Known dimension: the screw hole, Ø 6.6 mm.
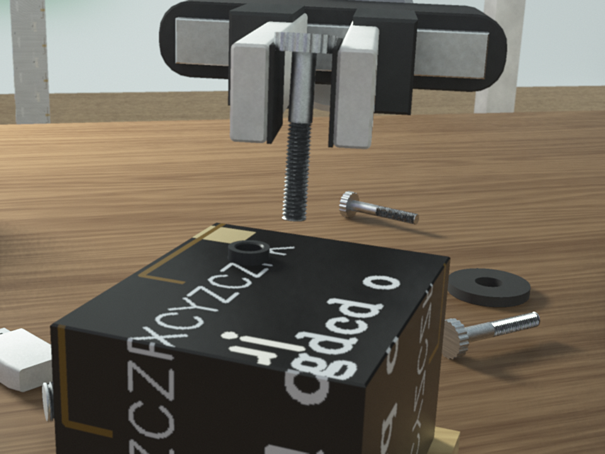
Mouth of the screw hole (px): (249, 246)
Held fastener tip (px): (294, 219)
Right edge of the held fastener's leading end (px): (306, 220)
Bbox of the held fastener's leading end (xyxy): [282, 217, 306, 221]
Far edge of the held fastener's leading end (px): (293, 217)
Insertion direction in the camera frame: [-0.04, 0.95, 0.30]
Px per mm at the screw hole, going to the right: 4.1
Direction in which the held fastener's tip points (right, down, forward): [-0.06, 0.98, 0.19]

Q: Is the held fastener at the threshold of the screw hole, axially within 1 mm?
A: No
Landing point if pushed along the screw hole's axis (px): (293, 251)

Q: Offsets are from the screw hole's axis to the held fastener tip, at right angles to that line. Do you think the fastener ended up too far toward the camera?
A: Yes

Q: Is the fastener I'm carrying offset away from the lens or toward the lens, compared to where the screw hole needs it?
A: It's offset toward the lens.

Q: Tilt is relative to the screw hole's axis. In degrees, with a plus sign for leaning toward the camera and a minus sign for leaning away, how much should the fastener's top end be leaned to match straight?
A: +6°

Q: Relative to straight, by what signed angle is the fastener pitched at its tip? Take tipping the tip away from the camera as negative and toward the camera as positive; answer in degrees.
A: +6°
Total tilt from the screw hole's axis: 7 degrees
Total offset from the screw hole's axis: 0.0111 m
